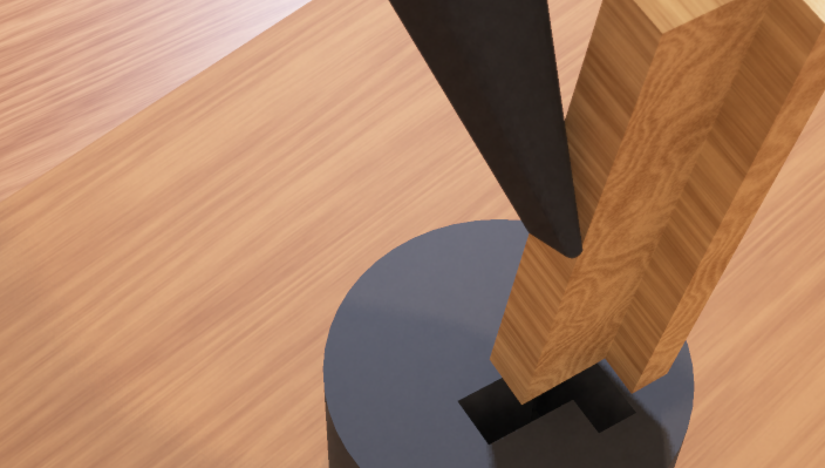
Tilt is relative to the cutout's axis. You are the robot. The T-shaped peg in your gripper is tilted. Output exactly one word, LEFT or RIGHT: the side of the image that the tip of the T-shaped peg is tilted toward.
LEFT

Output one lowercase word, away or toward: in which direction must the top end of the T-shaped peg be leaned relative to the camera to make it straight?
away

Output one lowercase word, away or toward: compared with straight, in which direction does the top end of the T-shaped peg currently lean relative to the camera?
toward

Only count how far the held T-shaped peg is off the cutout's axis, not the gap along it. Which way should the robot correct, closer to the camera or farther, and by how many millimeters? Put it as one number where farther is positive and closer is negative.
-4.7 mm

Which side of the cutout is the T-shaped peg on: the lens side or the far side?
the far side

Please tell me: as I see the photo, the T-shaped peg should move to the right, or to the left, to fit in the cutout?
To the left

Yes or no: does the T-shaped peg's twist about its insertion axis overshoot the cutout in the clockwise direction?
No

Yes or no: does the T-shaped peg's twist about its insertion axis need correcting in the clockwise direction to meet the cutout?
Yes
